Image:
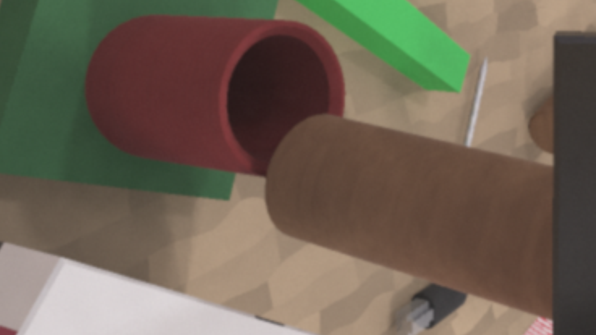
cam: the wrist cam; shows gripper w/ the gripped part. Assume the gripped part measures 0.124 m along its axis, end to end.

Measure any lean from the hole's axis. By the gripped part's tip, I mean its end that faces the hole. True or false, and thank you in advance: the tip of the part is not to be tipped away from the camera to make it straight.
False
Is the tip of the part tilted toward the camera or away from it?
toward
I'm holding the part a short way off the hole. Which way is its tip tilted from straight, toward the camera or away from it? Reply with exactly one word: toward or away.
toward
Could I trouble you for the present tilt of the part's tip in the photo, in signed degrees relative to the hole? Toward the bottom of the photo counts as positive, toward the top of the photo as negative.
-5°
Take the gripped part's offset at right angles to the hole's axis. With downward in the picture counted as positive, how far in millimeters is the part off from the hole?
+17 mm
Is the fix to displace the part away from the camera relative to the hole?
No
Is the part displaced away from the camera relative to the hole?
Yes
